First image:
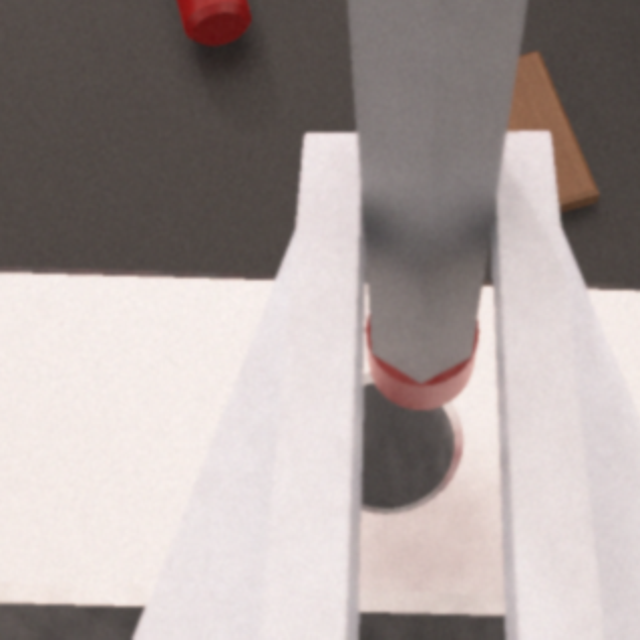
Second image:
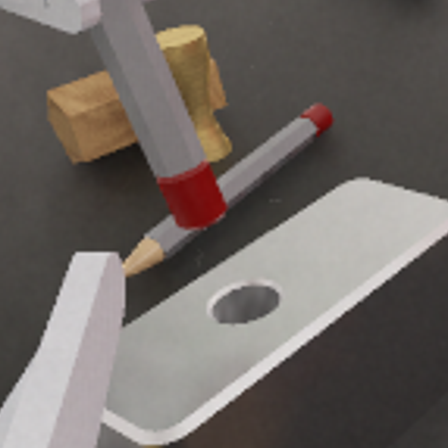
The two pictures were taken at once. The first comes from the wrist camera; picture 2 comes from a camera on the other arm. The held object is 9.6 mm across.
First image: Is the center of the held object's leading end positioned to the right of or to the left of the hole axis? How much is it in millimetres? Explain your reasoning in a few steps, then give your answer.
Bottom at [421, 359], hole at [387, 440]
Gap along the axis ≈ 20.4 mm
Pushed straight in, it lands at [422, 442]
Its miss has a component of 35.5 px right
Scale that way ≈ 10.04 px/mm
Offset = 35.5 / 10.04 = 3.5 mm
Final answer: Right, 3.5 mm
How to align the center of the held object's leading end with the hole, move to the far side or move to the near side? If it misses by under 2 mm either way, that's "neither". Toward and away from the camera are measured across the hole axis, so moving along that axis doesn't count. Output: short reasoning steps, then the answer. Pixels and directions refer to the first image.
The first image: bottom at [421, 359], hole at [387, 440]
The second image: bottom at [204, 220], hole at [245, 300]
Let g be the gap along the axis, d the offset away from the first image's camera, and s the offset to the right in the first image
s ≈ 3.5 mm
In the first image it looks 6.8 mm out along the axis: 0.36 g + 0.93 d - 0.03 s = 6.8
In the second image it looks 16.2 mm out along the axis: 0.84 g - 0.42 d - 0.34 s = 16.2
Solving: g = 20.5 mm, d = -0.5 mm
Final answer: neither
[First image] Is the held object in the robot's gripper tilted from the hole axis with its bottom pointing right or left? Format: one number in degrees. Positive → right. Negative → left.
-1
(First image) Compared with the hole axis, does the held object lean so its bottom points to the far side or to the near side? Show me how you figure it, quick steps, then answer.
Bottom at [421, 359]
50 mm back along its center line: [430, 162]
If it were straight, that would be at [415, 42]
The difference has a component of 113.9 px to the near side
At about 13.49 px/mm, that's 113.9 / 13.49 = 8.4 mm
Its rear end leans asin(8.4 / 50) = 10° that way, so its bottom points to the far side
Final answer: Far side
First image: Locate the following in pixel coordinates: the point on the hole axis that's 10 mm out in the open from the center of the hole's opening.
[384, 401]
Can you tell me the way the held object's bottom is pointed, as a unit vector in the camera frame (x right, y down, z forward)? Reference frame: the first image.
[-0.05, 0.36, 0.93]
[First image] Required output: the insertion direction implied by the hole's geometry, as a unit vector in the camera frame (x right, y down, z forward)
[-0.03, 0.51, 0.86]
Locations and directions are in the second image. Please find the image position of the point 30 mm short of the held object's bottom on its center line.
[136, 65]
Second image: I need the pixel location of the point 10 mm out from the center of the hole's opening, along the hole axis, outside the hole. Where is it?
[232, 258]
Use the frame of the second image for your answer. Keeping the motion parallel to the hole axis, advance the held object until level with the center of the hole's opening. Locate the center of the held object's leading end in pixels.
[231, 310]
